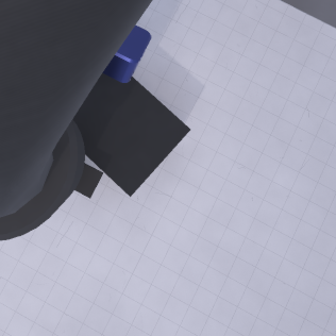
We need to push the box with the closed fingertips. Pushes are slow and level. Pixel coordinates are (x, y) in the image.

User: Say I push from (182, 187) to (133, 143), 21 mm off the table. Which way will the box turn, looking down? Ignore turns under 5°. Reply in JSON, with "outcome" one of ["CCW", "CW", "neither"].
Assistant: {"outcome": "neither"}
